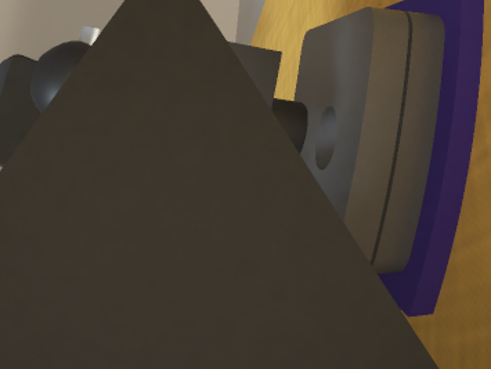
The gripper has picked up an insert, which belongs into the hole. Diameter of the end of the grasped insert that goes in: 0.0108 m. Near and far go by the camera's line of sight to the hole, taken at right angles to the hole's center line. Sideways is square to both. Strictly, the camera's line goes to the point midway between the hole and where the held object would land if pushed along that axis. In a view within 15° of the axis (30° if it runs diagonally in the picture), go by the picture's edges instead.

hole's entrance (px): [325, 138]
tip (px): [297, 133]
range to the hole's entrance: 9.2 cm
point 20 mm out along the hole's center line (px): [218, 125]
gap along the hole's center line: 7 mm
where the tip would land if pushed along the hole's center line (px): [334, 136]

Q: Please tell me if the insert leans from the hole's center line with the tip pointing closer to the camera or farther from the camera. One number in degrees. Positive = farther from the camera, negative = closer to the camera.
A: 2

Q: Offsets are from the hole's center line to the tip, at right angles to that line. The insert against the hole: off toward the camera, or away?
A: toward the camera

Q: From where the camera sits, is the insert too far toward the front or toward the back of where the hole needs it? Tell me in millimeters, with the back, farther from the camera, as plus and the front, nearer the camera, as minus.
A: -5 mm

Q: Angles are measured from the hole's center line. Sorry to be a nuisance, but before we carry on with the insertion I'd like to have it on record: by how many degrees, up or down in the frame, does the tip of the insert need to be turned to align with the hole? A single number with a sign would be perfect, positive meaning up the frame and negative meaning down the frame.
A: +2°

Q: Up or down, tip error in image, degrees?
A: Down 2°
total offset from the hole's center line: 5 mm
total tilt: 3°
